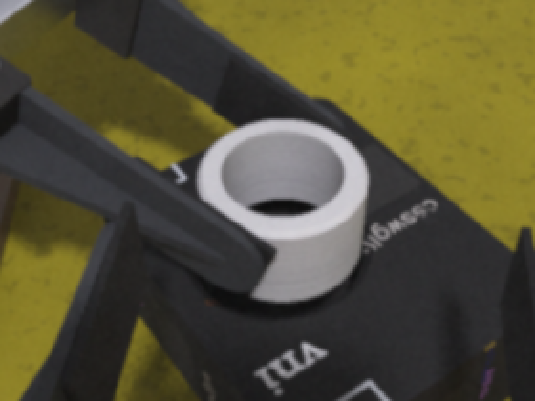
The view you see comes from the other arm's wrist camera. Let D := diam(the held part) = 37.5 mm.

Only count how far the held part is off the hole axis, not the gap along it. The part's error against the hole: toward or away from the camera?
Away
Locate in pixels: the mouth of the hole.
x=278, y=244
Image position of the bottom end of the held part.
x=283, y=238
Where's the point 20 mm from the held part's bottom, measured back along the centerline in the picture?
x=282, y=178
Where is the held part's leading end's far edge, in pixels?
x=279, y=184
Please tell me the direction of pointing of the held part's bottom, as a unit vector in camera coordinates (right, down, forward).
[-0.02, 0.68, 0.73]
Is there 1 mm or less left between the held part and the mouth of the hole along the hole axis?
Yes
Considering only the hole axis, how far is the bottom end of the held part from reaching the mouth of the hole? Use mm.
0.9 mm
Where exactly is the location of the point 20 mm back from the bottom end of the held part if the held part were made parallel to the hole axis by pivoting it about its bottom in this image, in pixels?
x=279, y=178
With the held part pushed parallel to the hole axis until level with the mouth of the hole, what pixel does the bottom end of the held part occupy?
x=283, y=241
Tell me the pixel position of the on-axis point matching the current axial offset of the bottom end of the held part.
x=277, y=242
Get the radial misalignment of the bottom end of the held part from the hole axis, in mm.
1.6 mm
